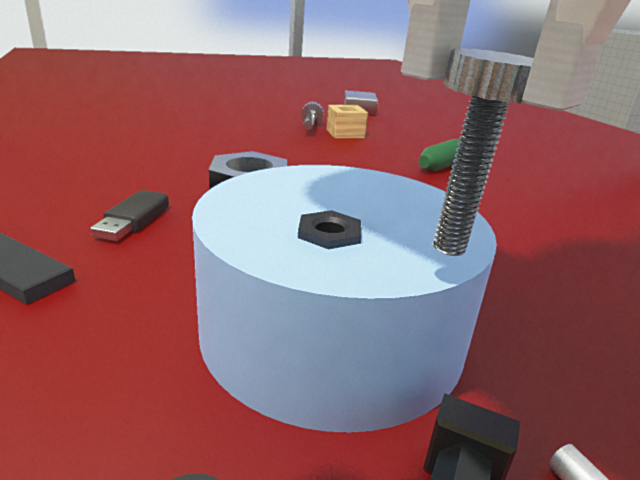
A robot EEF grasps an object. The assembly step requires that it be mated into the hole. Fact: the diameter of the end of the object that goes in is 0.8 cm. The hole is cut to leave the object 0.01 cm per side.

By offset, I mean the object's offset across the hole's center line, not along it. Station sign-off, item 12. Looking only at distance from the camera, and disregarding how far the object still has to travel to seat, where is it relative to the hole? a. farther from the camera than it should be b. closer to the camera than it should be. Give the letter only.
b

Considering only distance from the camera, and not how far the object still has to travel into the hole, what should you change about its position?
Move it farther from the camera

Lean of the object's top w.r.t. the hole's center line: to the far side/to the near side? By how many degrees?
Near side, 1 degree

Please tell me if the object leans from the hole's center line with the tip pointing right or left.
Left

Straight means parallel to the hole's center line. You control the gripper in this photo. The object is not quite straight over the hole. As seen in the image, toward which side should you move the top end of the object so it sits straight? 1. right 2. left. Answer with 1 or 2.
2
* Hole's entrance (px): (330, 224)
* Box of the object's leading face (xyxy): [432, 240, 465, 256]
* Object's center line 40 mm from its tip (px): (497, 70)
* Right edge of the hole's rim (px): (344, 226)
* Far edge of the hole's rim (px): (332, 218)
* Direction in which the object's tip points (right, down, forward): [-0.11, 0.87, 0.48]
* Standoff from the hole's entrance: 0.6 cm
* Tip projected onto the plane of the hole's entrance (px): (443, 269)
